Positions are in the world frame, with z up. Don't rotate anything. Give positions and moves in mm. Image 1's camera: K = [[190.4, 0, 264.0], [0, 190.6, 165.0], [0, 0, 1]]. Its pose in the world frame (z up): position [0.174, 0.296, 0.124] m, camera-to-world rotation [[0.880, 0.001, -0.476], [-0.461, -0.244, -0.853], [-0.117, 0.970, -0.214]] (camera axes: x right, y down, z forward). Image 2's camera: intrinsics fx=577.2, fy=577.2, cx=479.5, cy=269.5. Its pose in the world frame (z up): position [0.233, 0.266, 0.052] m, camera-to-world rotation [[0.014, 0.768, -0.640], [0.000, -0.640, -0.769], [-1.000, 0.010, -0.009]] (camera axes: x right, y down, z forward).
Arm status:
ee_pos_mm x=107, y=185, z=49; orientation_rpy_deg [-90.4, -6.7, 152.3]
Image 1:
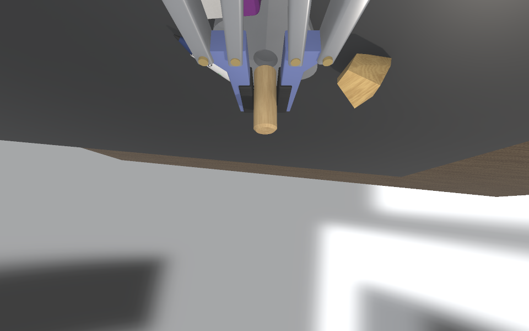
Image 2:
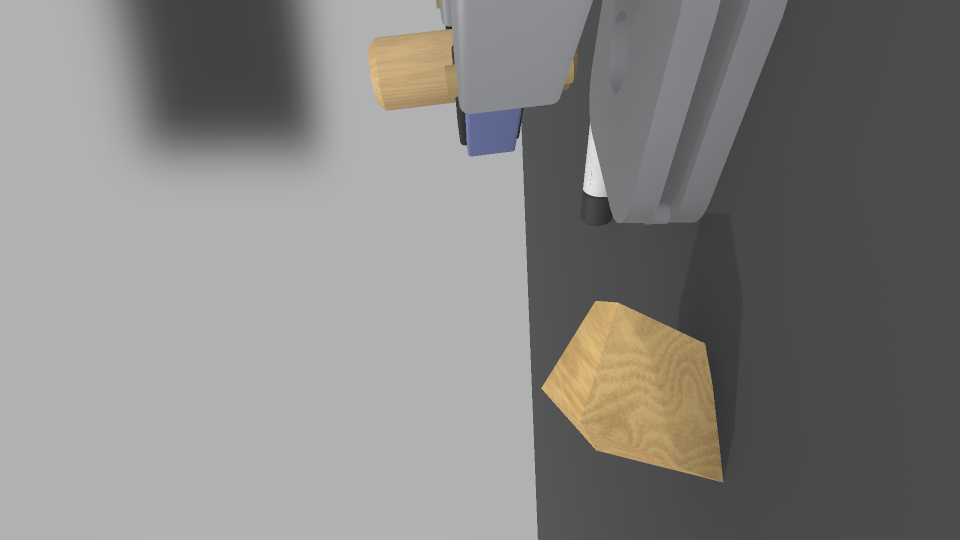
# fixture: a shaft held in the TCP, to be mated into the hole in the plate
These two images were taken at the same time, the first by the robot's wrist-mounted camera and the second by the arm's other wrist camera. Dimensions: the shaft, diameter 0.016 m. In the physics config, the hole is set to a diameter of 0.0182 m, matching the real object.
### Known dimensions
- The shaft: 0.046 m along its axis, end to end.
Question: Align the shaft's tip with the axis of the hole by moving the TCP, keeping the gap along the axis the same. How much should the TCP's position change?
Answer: x=-2, y=-1, z=0
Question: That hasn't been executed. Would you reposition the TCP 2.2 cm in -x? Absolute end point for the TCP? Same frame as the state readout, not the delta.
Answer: x=85, y=185, z=49
